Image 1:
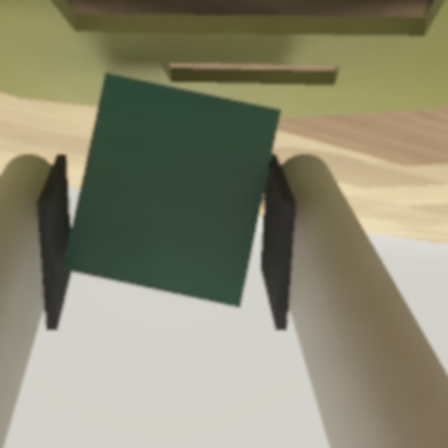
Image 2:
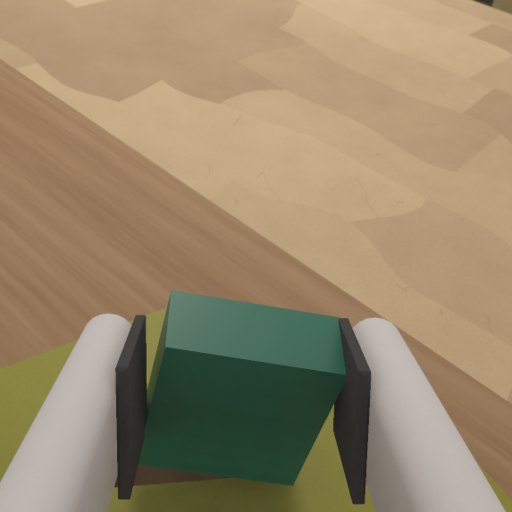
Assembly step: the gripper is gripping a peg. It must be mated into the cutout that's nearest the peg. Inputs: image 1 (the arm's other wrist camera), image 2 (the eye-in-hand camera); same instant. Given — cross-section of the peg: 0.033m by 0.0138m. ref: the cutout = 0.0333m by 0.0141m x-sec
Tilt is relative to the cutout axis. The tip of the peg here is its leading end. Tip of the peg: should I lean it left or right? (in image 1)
Left.
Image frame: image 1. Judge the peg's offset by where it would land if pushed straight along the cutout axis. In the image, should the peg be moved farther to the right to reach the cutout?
Yes
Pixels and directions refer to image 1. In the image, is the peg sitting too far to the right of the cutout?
No
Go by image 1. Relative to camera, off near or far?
Near
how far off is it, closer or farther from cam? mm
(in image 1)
closer, 1.7 mm
